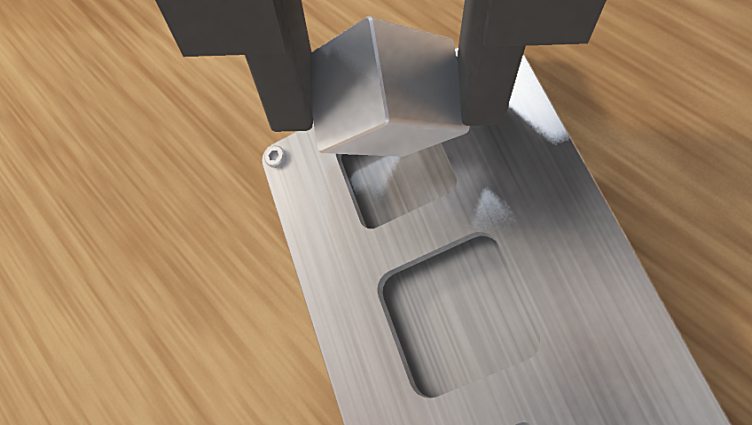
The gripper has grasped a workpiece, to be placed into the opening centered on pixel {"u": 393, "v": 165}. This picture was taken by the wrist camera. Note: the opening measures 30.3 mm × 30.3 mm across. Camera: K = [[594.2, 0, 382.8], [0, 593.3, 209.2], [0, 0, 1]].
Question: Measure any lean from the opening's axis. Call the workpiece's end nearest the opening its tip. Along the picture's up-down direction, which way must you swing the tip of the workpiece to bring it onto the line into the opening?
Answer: Downward
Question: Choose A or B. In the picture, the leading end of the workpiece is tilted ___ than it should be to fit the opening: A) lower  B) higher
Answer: B
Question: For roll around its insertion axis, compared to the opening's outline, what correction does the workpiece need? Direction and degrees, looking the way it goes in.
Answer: Counterclockwise 18°
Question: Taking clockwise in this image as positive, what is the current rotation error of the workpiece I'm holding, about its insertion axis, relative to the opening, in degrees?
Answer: +18°
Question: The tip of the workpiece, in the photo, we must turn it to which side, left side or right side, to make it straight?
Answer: left
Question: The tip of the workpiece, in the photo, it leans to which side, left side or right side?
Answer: right
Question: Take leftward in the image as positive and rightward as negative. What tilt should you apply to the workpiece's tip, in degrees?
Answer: 28°
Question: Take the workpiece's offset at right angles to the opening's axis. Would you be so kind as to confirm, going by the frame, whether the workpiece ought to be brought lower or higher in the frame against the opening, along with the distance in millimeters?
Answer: Lower, 13.7 mm
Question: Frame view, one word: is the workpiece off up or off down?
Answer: up
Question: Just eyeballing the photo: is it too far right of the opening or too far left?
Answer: It's too far right.
